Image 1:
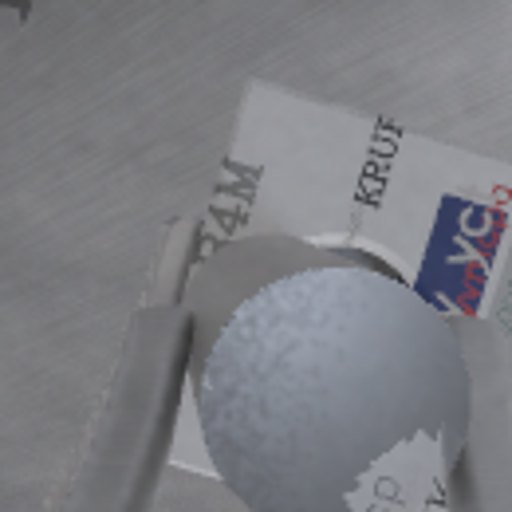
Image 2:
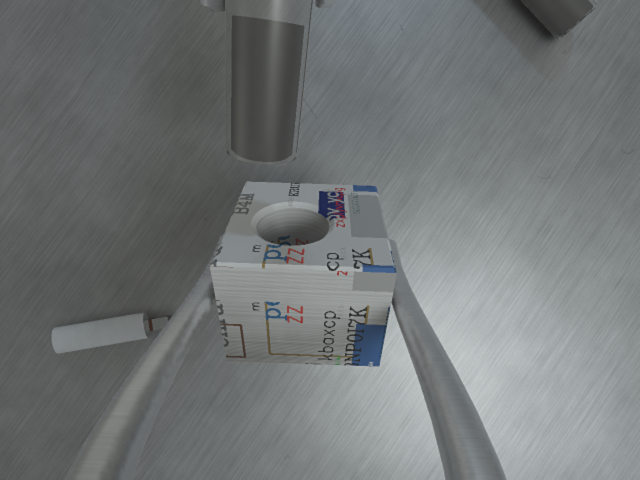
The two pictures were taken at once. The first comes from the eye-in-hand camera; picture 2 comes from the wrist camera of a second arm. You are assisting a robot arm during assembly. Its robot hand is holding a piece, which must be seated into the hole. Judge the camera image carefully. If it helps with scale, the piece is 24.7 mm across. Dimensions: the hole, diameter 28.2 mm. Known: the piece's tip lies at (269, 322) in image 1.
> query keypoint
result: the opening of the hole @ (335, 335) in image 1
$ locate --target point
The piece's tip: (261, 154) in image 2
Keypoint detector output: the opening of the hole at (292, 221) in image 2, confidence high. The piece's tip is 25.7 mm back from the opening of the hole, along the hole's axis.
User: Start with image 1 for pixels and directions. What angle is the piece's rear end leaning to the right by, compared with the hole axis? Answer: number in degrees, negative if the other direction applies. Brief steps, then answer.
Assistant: Tip at (269, 322)
50 mm back along its center line: (309, 371)
If it were straight, that would be at (255, 380)
The difference has a component of 54.5 px to the right
At about 9.57 px/mm, that's 54.5 / 9.57 = 5.7 mm
Its rear end leans asin(5.7 / 50) = 7° that way, so its tip points to the left
Answer: 7
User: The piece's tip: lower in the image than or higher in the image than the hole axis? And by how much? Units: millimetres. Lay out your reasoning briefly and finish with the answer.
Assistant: Tip at (269, 322), hole at (335, 335)
Gap along the axis ≈ 25.7 mm
Pushed straight in, it lands at (273, 302)
Its miss has a component of 33.8 px toward the top of the picture
Scale that way ≈ 6.35 px/mm
Offset = 33.8 / 6.35 = 5.3 mm
Answer: Higher, 5.3 mm
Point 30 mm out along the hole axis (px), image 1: (338, 364)
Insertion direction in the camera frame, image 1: [-0.03, -0.14, 0.99]
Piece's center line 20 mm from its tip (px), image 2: (264, 94)
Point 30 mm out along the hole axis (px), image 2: (291, 145)
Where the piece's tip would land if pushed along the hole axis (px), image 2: (265, 217)
